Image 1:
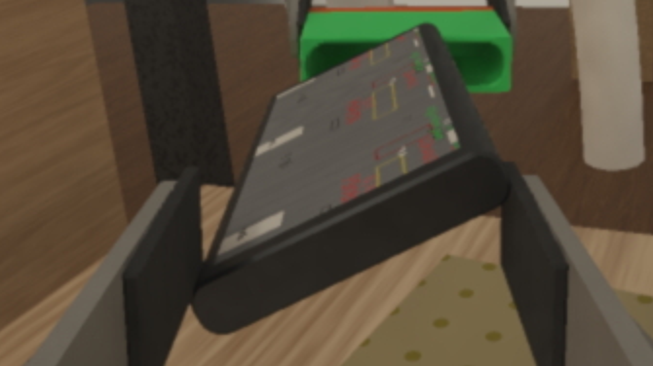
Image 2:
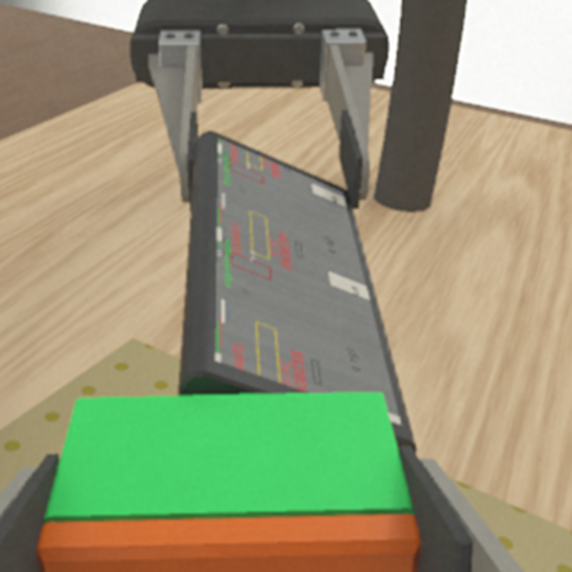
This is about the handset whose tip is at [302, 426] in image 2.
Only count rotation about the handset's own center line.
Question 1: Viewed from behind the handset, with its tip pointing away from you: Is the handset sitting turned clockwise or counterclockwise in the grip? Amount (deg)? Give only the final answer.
counterclockwise, 26°
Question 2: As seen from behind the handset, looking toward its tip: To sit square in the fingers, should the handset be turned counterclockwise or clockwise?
clockwise
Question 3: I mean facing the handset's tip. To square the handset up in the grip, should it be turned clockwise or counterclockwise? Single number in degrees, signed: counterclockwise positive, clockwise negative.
26
